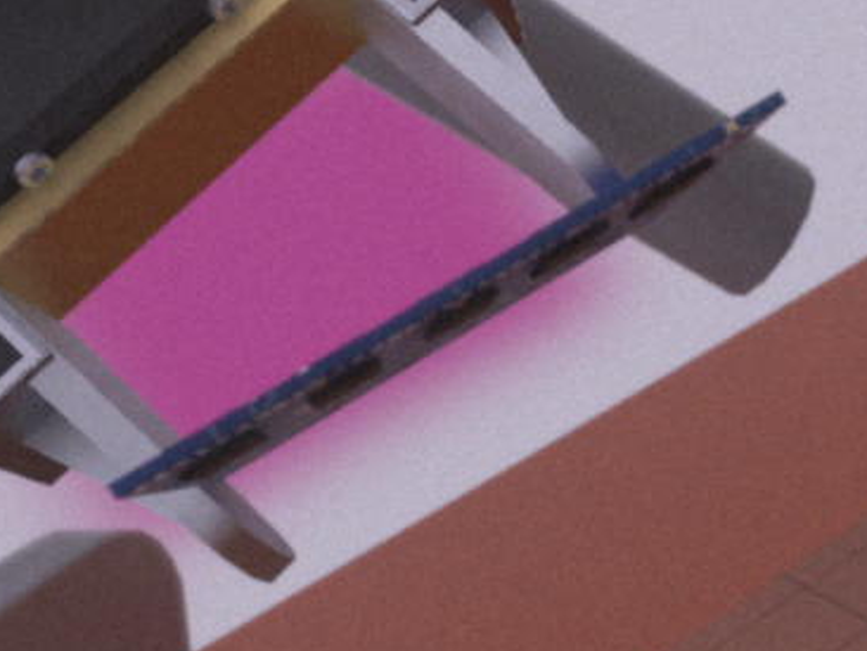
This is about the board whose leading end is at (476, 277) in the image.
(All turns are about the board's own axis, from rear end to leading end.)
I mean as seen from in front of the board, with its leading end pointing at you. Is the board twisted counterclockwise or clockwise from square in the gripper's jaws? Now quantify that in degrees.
14° clockwise

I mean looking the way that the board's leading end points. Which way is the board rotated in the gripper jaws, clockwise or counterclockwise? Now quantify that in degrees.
14° counterclockwise

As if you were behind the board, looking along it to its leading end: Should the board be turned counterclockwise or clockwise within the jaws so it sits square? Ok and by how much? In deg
14° clockwise

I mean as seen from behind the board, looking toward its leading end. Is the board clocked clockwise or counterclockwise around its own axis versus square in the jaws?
counterclockwise
